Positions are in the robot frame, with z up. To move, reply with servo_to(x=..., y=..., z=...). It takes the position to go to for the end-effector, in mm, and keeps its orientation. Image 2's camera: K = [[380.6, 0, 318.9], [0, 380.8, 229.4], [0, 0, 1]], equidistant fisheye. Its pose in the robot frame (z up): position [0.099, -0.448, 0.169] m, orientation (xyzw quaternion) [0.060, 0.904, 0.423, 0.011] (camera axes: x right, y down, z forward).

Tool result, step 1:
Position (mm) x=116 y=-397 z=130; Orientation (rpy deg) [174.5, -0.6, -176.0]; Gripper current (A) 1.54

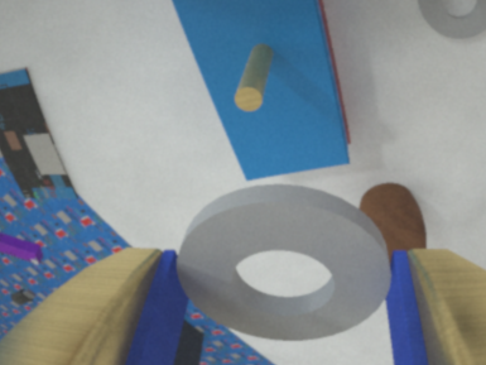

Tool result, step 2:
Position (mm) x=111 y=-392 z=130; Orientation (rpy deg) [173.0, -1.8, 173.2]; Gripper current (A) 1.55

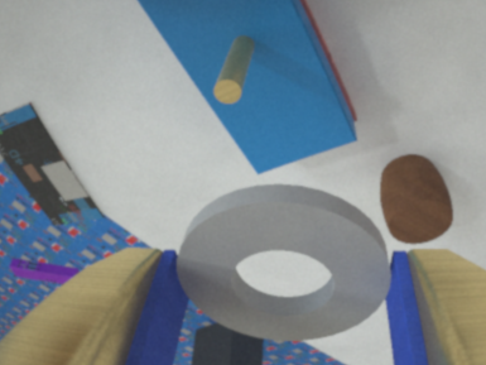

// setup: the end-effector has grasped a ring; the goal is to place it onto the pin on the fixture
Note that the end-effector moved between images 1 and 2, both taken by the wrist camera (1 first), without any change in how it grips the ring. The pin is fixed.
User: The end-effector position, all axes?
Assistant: x=111 y=-392 z=130
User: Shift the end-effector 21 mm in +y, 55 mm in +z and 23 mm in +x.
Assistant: servo_to(x=134, y=-371, z=185)
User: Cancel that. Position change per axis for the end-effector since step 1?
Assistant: x=-5 y=5 z=0
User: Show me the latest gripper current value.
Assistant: 1.55 A
